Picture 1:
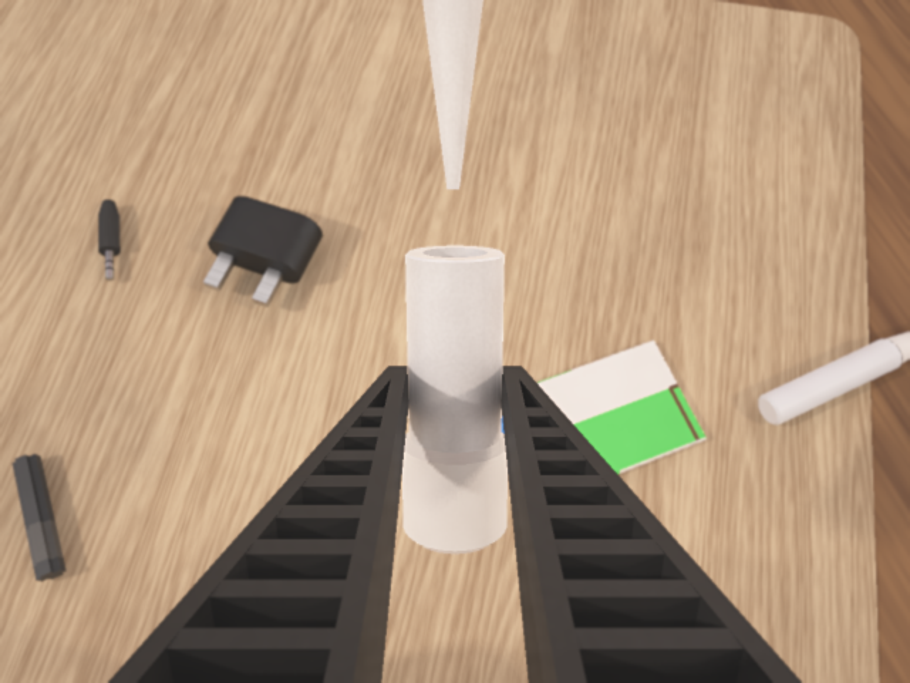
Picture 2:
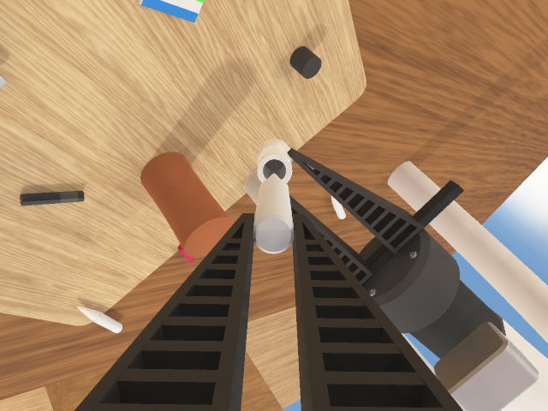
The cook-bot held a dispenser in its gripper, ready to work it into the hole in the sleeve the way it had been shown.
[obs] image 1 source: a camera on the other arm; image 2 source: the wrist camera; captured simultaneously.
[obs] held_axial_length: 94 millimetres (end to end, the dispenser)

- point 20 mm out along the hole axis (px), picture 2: (274, 178)
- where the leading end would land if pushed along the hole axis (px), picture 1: (453, 252)
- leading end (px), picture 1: (453, 188)
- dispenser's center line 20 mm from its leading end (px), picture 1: (453, 74)
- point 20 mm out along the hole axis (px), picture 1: (455, 143)
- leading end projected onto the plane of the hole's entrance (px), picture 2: (274, 171)
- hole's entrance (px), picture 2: (274, 170)
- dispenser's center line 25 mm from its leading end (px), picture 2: (273, 186)
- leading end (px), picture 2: (274, 175)
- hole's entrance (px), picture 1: (455, 252)

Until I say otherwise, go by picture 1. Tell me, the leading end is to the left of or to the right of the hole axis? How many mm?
0.3 mm left
